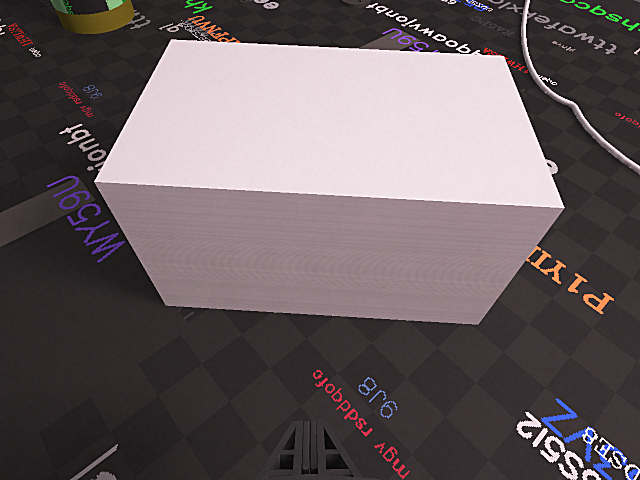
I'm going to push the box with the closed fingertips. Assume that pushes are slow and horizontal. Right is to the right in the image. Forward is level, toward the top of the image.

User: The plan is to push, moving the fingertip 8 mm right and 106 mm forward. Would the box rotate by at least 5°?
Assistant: No
